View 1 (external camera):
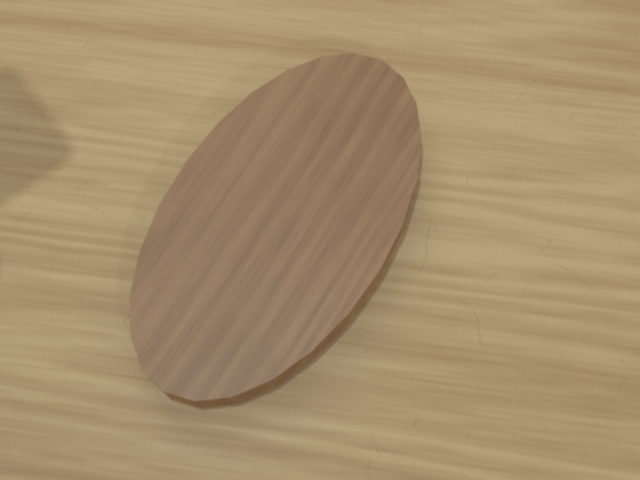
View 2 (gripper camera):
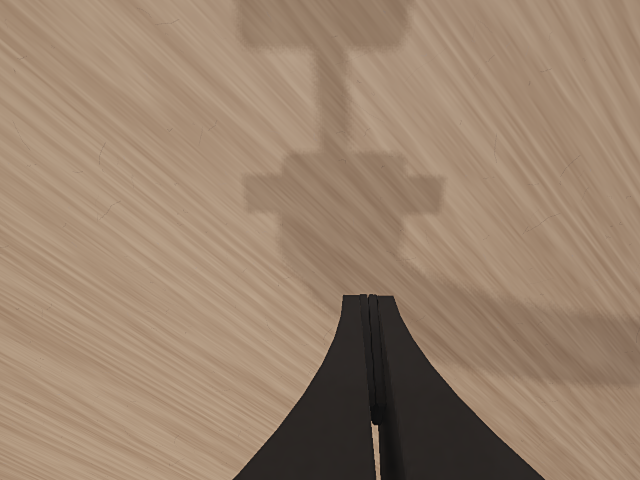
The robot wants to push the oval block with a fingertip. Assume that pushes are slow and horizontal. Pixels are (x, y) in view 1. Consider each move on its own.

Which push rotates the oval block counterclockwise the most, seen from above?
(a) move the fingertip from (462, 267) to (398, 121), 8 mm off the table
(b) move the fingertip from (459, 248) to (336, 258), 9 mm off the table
(a)

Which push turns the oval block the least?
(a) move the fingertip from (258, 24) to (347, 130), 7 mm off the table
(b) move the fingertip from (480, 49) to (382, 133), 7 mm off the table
(b)
